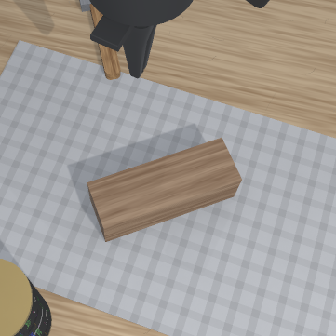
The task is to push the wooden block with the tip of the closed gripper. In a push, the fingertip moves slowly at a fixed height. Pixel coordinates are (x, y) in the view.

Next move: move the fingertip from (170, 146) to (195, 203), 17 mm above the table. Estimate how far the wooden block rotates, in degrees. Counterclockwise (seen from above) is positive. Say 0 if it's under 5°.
-41
